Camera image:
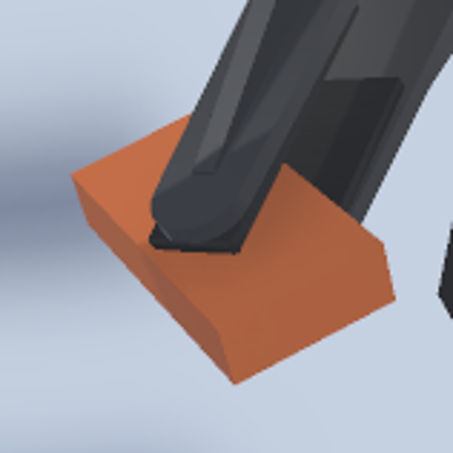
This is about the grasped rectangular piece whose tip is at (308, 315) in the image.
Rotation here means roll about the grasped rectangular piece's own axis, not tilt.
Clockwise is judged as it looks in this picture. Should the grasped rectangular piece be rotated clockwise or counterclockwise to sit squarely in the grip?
Counterclockwise
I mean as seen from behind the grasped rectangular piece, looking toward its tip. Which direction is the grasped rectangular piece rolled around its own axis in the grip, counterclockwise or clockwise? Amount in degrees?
Counterclockwise, 16°
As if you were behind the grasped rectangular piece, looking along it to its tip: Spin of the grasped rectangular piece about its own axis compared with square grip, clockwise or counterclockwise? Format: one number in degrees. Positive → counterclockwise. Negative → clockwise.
16
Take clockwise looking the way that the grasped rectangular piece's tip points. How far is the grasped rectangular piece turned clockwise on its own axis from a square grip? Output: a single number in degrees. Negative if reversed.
-16
